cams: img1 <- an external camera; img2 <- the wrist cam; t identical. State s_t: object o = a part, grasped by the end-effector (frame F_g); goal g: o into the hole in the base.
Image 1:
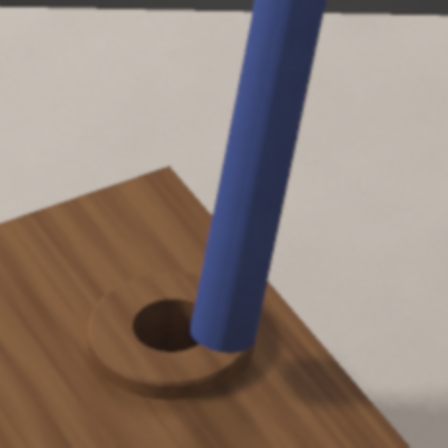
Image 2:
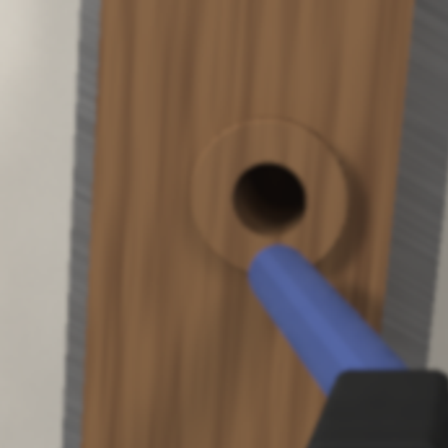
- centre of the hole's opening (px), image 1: (171, 325)
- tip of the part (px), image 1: (223, 333)
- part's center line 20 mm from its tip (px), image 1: (248, 209)
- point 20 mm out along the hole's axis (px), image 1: (171, 214)
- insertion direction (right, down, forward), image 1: [-0.03, 0.84, 0.54]
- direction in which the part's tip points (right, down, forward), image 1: [-0.18, 0.90, 0.41]
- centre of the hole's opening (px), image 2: (269, 199)
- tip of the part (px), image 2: (279, 275)
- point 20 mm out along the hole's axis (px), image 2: (258, 221)
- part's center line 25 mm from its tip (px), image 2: (304, 306)
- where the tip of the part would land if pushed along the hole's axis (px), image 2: (282, 269)
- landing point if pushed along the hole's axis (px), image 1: (222, 362)
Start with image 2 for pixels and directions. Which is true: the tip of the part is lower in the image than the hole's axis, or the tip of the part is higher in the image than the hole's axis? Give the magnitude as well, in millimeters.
10 mm lower
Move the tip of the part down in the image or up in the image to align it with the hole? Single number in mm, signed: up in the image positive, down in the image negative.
10
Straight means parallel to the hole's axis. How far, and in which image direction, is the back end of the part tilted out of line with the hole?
11.9° to the right
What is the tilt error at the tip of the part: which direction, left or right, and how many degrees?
Left, 11.9°
